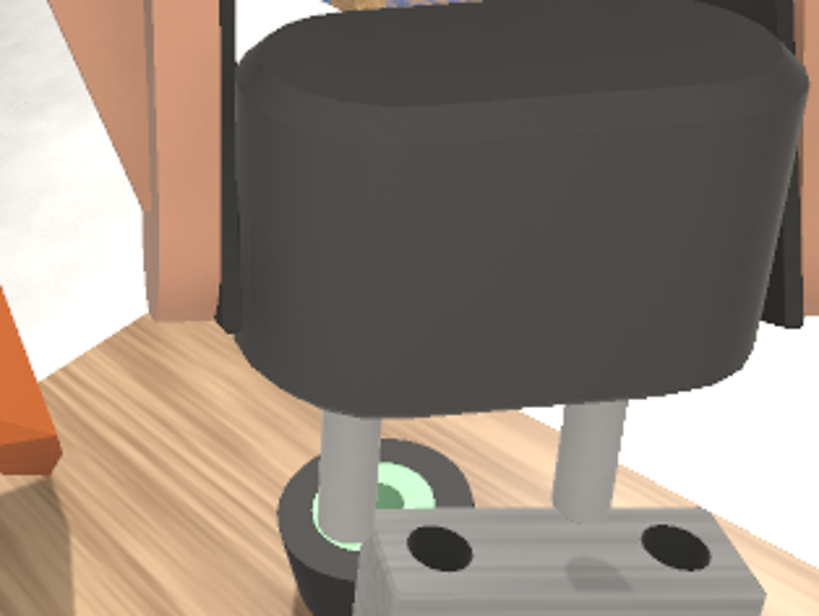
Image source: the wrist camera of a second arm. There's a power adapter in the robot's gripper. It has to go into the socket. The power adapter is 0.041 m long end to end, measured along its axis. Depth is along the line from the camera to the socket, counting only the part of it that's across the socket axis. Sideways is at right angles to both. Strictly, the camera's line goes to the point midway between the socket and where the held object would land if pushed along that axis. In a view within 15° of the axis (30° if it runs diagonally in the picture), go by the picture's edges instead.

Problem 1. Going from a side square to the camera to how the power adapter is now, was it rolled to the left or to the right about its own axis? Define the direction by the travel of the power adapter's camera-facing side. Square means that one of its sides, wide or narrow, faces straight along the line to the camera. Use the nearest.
Right
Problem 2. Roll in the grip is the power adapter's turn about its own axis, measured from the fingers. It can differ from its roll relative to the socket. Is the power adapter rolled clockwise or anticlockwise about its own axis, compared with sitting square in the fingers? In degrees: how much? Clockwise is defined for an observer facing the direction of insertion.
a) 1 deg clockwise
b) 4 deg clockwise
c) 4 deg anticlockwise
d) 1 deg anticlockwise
c
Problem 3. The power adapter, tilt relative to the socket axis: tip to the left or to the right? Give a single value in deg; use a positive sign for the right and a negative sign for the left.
2
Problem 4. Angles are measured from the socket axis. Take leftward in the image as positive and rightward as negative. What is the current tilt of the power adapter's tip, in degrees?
-2°
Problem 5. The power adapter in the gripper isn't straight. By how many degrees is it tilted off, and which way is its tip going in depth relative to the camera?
2°, tip away from the camera
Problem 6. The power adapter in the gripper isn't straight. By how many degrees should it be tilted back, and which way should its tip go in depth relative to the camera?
2°, tip toward the camera
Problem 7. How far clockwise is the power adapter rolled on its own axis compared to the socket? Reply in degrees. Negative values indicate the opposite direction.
-4
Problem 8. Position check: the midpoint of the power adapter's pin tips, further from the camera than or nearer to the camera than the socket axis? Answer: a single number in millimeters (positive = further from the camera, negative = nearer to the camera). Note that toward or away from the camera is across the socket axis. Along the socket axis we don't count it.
-3.9
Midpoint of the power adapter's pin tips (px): (462, 518)
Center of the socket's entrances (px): (557, 547)
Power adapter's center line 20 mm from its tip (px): (485, 308)
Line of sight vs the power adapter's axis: 48 deg
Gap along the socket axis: 3.5 mm
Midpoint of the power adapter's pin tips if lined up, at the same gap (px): (563, 514)
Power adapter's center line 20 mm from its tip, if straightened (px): (495, 306)
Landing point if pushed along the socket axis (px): (457, 552)
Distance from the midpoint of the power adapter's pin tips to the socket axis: 8.2 mm
